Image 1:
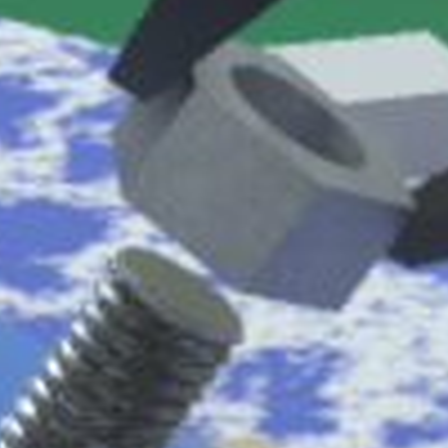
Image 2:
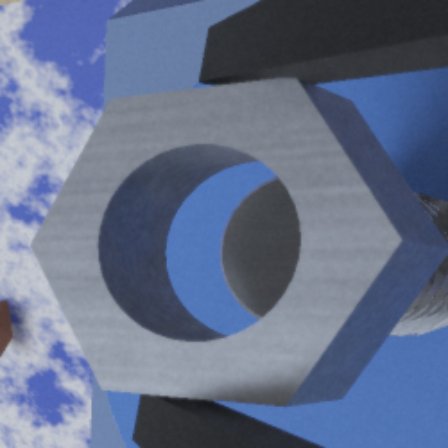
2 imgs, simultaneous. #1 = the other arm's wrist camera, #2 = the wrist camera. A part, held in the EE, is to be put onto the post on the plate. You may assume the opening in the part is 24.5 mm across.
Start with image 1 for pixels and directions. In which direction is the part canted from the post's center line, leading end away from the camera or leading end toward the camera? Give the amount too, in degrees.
5 degrees away

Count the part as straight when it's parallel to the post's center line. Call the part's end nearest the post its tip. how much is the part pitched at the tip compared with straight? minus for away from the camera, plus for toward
-5°

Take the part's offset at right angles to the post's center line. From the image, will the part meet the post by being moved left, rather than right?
No

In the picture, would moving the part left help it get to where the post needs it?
No
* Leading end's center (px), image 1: (223,222)
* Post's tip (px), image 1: (183,290)
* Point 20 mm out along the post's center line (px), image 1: (257,184)
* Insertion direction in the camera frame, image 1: [-0.57, 0.78, 0.27]
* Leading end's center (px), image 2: (256,250)
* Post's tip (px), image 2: (298,249)
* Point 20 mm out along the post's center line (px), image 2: (230,240)
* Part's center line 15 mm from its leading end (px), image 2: (210,245)
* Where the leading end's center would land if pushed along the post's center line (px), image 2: (296,256)
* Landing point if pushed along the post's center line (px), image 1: (178,286)

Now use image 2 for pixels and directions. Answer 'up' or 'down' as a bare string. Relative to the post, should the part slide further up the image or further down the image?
up

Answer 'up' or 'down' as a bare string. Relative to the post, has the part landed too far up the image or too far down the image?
down
